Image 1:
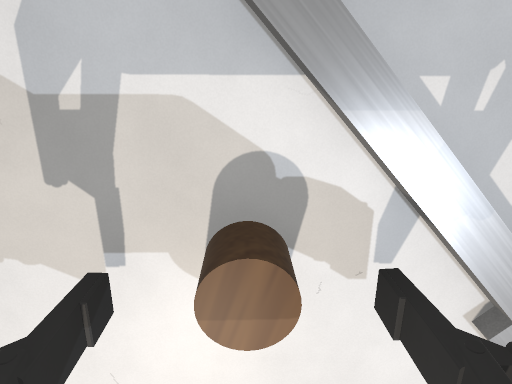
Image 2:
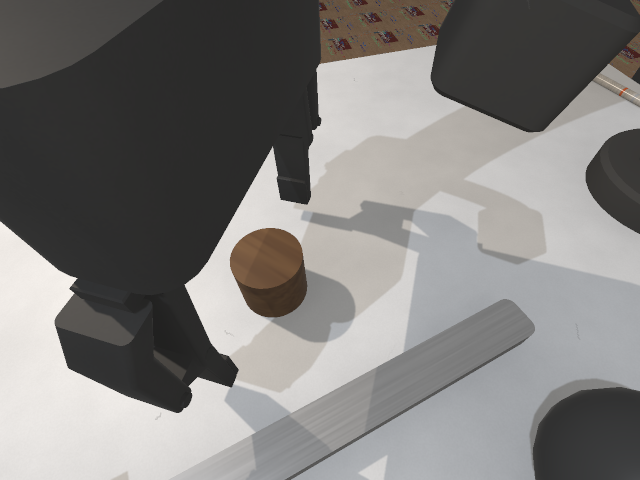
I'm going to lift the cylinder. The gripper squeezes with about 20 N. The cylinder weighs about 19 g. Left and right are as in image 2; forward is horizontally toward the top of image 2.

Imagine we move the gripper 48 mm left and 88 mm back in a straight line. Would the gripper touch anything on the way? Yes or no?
Yes
